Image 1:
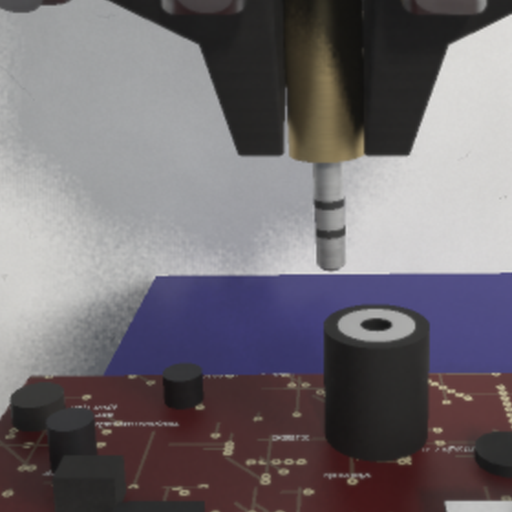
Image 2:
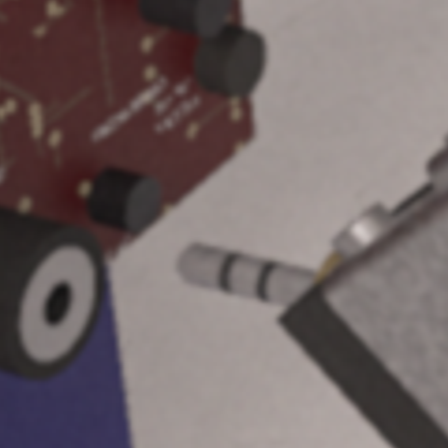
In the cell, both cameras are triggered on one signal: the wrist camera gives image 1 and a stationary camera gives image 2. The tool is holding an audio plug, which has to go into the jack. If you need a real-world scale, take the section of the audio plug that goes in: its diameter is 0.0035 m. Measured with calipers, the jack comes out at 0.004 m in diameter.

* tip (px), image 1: (331, 267)
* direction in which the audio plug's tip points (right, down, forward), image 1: [0.04, 0.96, 0.28]
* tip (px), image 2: (185, 261)
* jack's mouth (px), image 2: (57, 303)
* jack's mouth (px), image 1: (376, 324)
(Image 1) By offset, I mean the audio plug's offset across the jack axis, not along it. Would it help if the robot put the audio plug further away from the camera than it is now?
Yes
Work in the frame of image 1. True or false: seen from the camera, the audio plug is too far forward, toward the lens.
True
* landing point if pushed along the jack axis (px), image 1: (332, 337)
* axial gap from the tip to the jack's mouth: 9.0 mm
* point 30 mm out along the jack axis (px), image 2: (376, 393)
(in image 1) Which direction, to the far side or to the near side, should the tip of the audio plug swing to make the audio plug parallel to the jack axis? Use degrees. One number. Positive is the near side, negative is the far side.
1
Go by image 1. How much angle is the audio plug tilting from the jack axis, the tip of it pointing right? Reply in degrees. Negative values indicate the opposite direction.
1
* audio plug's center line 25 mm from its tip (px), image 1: (323, 56)
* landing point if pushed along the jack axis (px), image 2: (93, 236)
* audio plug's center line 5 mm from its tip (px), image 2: (238, 274)
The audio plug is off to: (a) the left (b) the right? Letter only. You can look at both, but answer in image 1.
a
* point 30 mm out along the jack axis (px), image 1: (377, 86)
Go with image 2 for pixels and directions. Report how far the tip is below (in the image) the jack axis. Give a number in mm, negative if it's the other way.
-6.2
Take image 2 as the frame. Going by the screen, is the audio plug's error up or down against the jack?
The error is up on the screen.
